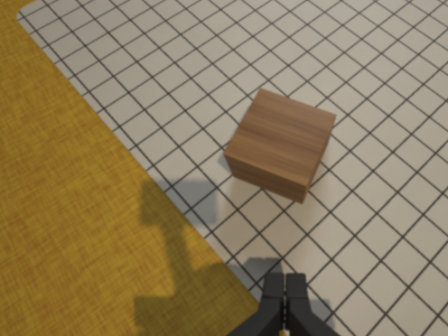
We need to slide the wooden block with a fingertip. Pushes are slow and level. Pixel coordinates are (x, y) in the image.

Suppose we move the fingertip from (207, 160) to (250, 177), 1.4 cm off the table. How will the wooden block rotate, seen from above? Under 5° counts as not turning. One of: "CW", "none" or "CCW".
CCW
